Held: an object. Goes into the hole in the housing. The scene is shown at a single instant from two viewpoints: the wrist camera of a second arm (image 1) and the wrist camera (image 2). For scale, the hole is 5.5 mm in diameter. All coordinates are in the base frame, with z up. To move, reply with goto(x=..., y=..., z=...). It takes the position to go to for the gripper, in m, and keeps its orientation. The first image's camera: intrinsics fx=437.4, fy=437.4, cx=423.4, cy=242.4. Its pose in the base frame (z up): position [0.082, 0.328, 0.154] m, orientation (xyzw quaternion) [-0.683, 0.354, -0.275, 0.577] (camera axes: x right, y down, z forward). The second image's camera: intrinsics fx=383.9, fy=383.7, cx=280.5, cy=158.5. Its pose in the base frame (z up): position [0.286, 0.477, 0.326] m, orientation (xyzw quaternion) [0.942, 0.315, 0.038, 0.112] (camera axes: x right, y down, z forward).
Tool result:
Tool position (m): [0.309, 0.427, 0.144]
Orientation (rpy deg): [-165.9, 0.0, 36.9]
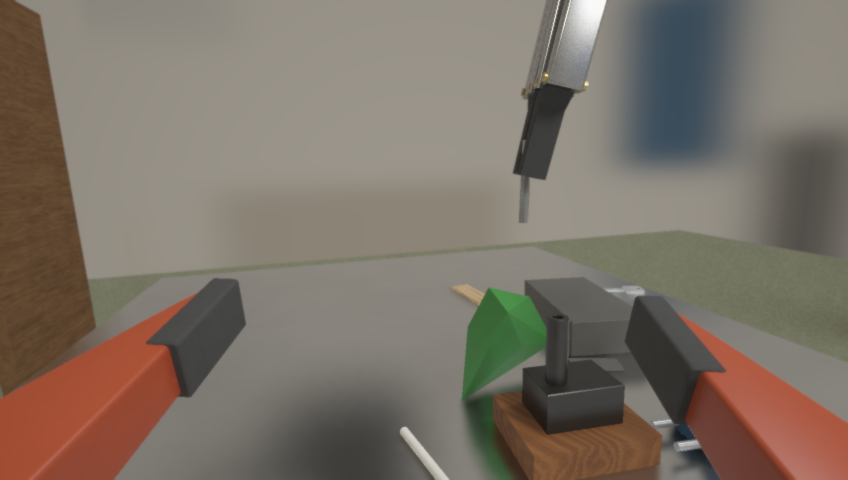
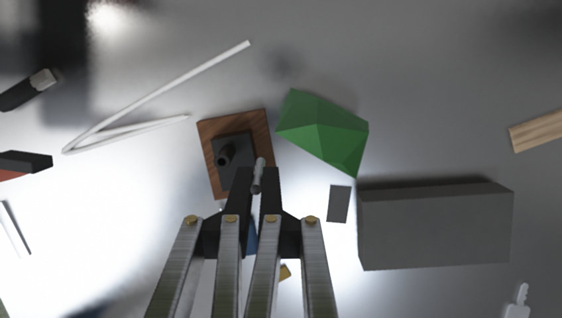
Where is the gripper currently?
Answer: [0.309, 0.427, 0.144]
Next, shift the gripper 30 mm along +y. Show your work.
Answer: Now at [0.309, 0.427, 0.144]
Move by [0.000, 0.030, 0.000]
x: 0.309 + 0.000 = 0.309
y: 0.427 + 0.030 = 0.457
z: 0.144 + 0.000 = 0.144
Final answer: goto(x=0.309, y=0.457, z=0.144)
